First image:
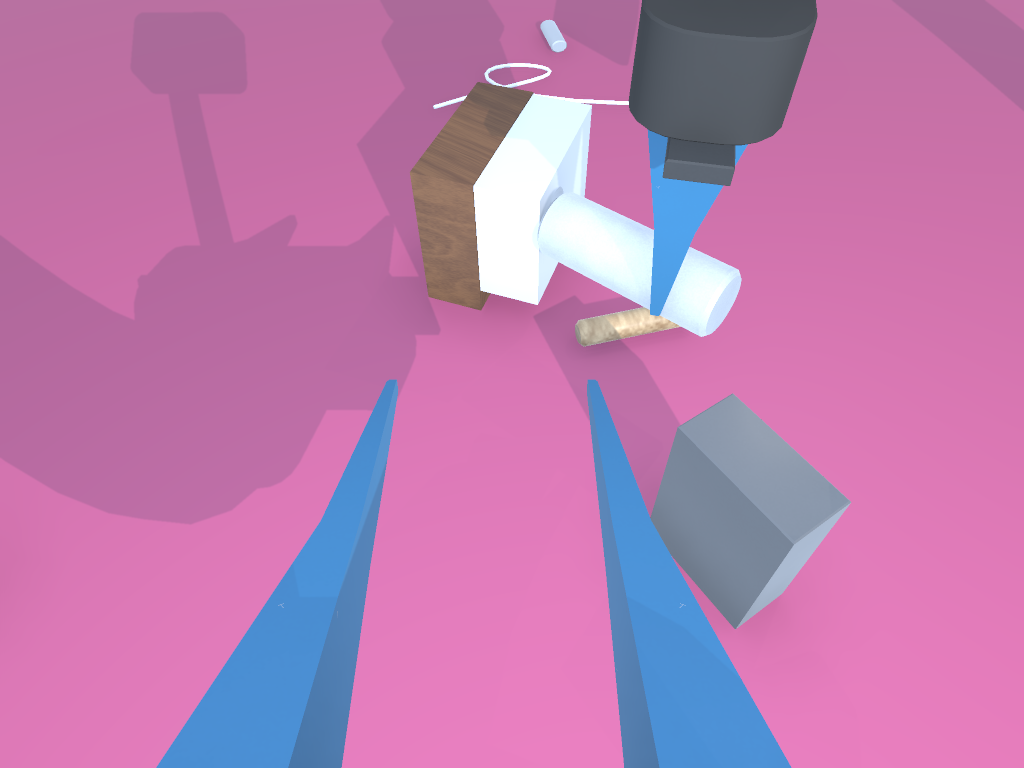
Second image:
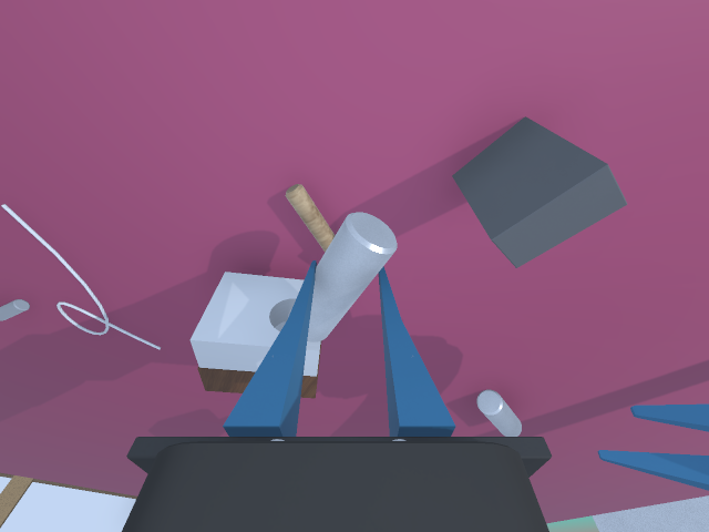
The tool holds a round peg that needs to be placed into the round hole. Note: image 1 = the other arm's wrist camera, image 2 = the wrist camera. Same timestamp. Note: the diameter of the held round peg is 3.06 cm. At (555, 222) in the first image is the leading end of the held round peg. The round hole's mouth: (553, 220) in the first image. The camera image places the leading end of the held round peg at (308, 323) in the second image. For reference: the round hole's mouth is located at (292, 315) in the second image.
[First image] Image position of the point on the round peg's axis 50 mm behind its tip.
(647, 267)
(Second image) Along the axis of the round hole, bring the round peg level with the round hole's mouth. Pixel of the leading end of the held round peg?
(308, 327)
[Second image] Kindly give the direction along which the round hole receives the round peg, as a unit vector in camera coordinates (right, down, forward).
[-0.14, 0.77, 0.63]
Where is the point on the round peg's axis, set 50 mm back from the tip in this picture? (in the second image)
(341, 275)
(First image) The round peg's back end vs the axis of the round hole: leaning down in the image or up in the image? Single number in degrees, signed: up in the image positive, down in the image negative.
-11.8
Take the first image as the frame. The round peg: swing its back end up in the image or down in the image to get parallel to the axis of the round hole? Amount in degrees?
Up, 11.8°
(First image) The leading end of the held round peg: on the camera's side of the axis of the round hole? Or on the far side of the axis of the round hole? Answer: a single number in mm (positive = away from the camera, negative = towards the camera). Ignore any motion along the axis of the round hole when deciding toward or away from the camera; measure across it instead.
-15.5
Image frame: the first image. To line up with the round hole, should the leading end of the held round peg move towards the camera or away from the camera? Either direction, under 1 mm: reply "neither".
Away
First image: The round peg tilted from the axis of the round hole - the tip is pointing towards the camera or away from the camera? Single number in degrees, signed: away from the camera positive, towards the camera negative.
+16.4
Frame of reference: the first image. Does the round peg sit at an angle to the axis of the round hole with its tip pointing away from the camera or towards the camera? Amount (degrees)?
Away, 16.4°
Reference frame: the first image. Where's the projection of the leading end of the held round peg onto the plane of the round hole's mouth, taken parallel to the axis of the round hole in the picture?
(545, 220)
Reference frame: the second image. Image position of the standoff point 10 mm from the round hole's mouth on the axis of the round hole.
(292, 305)
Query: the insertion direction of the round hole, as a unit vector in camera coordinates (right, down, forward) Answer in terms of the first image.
[-0.94, -0.26, 0.22]
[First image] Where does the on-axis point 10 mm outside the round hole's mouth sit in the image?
(573, 224)
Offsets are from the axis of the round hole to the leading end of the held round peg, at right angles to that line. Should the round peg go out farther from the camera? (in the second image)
Yes
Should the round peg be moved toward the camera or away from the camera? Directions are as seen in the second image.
away from the camera
